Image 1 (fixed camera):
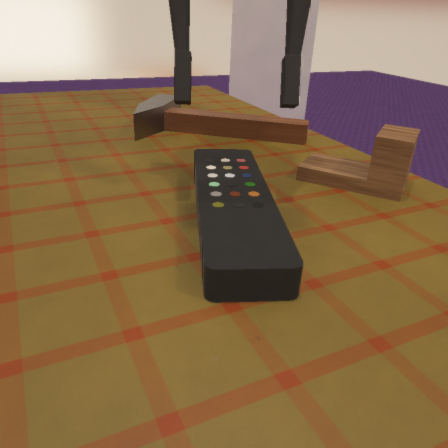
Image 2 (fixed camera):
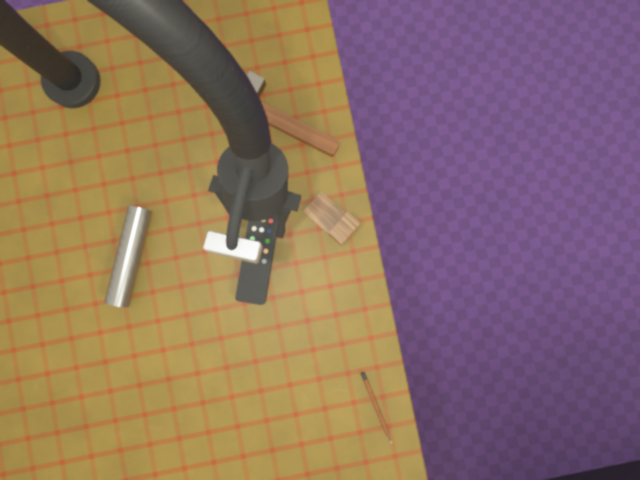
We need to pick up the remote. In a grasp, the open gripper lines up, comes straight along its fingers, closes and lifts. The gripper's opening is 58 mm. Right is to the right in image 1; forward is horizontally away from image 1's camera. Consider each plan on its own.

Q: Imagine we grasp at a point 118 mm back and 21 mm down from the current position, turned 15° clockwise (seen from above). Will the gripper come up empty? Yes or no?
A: Yes

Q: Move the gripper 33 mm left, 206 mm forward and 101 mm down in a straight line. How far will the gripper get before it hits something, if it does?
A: About 151 mm

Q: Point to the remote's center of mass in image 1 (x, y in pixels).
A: (233, 204)
